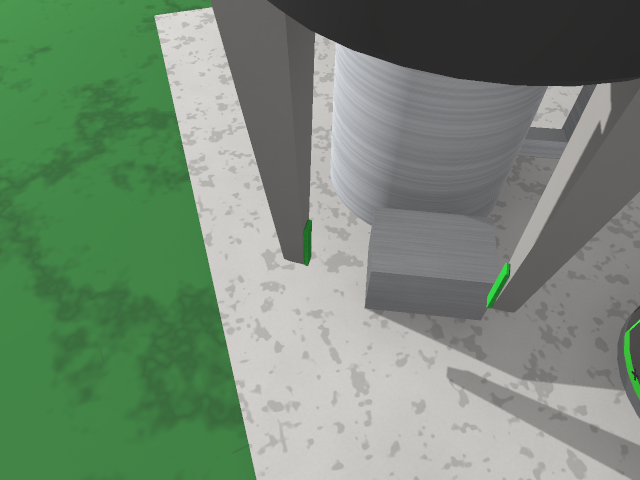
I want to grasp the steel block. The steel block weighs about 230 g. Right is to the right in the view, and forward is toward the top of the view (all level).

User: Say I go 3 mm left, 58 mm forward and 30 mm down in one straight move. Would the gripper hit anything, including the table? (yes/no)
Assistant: yes
